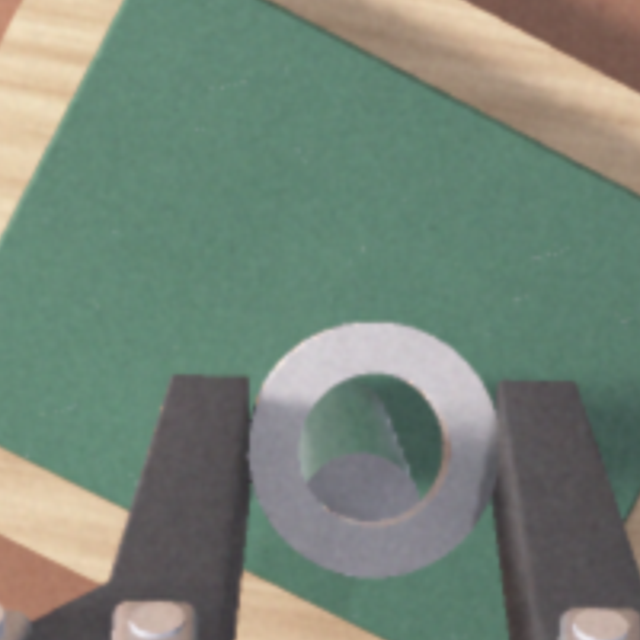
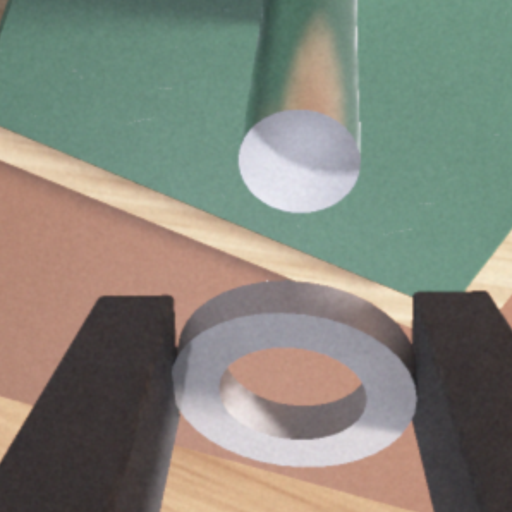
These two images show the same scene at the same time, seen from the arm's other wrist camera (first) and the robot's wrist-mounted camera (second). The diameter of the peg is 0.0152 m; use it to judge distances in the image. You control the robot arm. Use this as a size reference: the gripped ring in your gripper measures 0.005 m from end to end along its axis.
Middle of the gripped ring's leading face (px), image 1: (370, 446)
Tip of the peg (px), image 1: (359, 514)
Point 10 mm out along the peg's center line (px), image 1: (364, 534)
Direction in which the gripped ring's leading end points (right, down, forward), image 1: [-0.10, 0.08, 0.99]
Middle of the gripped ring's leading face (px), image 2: (296, 361)
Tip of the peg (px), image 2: (299, 162)
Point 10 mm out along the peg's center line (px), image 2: (296, 208)
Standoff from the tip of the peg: 22.1 mm
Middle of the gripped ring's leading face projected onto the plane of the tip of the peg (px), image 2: (302, 244)
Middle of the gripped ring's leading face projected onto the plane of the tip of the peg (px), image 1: (359, 410)

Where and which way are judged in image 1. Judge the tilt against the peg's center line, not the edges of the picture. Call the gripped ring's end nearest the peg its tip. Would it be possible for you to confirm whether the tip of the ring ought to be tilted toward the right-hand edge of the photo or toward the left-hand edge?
It ought to be tilted toward the right-hand edge.

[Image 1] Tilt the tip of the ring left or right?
Right

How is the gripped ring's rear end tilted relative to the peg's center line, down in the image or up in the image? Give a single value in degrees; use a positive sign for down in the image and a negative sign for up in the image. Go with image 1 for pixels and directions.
-7

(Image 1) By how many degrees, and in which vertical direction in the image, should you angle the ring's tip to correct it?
7° up

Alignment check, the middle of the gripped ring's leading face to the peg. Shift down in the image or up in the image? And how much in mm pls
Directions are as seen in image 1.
Down, 12.8 mm

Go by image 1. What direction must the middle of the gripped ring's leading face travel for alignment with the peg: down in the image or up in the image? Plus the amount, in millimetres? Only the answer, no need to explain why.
Down, 12.8 mm

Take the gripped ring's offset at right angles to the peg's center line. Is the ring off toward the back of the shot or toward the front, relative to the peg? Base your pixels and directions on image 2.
Toward the back

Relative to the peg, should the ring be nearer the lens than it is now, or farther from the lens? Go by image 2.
Nearer
